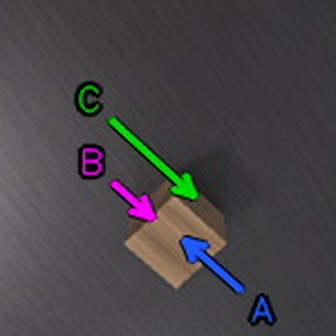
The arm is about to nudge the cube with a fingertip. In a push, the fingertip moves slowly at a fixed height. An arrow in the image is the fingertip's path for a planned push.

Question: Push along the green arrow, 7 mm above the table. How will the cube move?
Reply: It slides, and turns clockwise by about 45° (seen from above).
